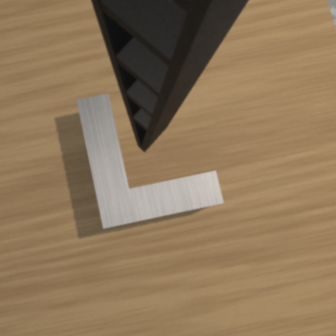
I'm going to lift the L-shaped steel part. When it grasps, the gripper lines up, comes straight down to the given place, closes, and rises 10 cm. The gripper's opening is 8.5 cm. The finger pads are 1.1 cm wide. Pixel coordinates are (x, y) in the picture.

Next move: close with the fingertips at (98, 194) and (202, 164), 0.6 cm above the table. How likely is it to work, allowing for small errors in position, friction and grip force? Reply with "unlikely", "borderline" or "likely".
borderline
